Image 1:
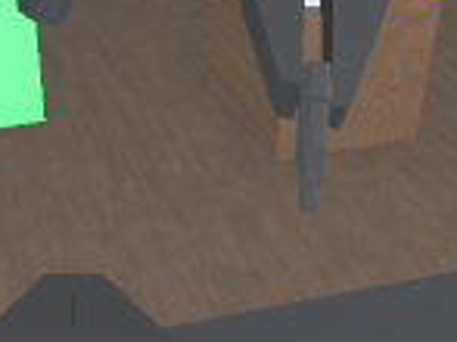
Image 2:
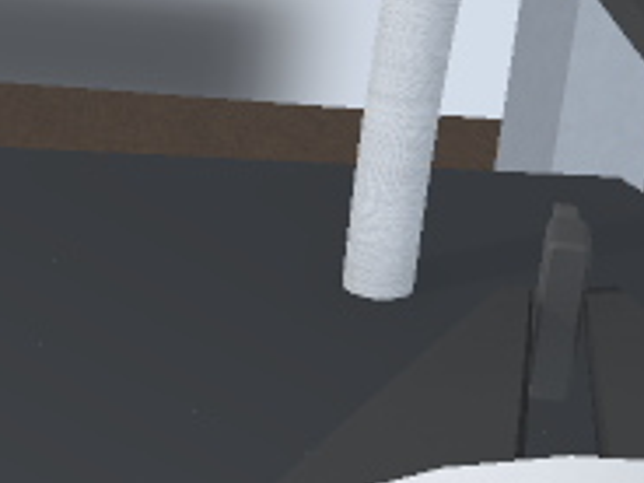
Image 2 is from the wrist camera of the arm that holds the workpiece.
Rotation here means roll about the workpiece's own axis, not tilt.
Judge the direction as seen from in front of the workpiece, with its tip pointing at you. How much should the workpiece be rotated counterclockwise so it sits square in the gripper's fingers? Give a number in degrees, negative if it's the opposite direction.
-9.0
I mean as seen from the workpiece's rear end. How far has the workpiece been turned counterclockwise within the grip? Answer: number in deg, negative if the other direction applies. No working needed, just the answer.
-9.0
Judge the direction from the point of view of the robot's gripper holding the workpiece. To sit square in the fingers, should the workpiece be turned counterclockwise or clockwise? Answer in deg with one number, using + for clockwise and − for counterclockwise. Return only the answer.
-9.0
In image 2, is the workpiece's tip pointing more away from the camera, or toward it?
Away
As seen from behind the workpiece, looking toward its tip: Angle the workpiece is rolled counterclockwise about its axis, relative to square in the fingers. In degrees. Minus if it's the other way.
-9.0
